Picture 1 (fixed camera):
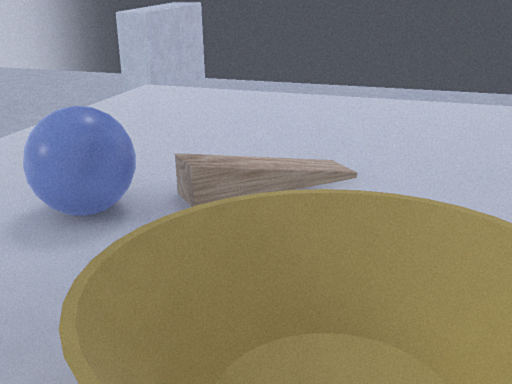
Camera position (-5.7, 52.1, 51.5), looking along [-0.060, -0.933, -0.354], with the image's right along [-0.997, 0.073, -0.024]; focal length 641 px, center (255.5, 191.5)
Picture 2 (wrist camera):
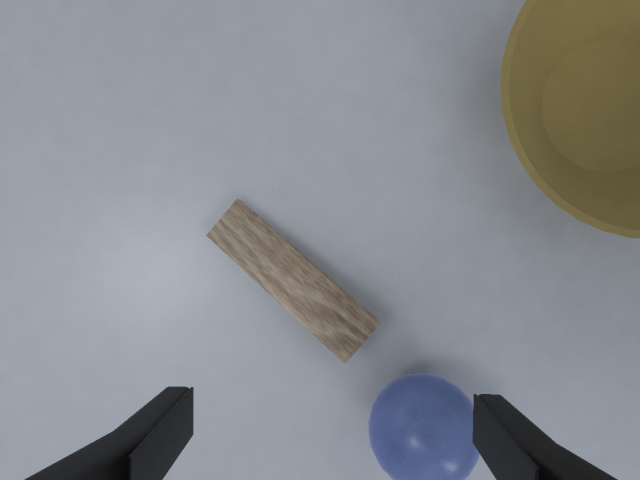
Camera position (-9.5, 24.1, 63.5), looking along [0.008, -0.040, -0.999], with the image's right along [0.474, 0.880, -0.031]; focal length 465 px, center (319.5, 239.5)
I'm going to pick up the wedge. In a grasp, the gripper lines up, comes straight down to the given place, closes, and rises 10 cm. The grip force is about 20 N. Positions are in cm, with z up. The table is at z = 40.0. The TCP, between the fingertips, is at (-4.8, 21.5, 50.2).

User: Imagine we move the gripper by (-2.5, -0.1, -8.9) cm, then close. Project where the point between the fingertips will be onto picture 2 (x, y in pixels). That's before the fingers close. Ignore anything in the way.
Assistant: (306, 295)

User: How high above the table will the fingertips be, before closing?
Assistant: 1.3 cm

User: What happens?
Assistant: It slips out of the fingers as they lift.
